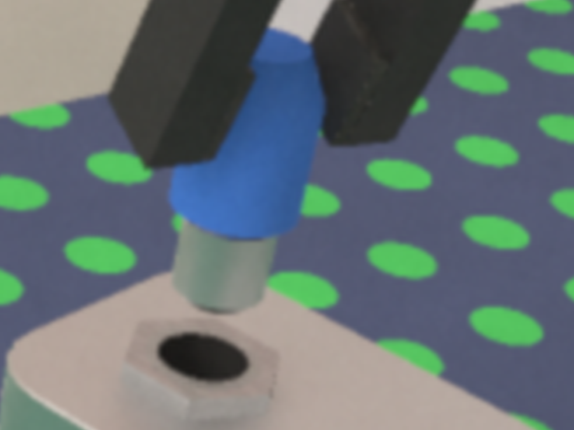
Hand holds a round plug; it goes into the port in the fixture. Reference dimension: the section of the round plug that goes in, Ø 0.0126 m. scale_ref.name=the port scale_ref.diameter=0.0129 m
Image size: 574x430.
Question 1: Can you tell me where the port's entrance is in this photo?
(202, 357)
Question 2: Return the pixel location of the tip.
(215, 298)
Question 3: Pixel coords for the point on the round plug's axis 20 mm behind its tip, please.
(242, 164)
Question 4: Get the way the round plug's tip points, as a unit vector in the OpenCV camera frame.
[-0.11, 0.83, 0.55]
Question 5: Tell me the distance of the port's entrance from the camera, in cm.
30.1 cm
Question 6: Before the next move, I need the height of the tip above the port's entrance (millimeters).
9
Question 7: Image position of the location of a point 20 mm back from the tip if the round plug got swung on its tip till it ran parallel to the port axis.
(243, 165)
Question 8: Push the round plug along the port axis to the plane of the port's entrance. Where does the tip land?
(203, 357)
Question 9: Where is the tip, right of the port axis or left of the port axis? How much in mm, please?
0 mm
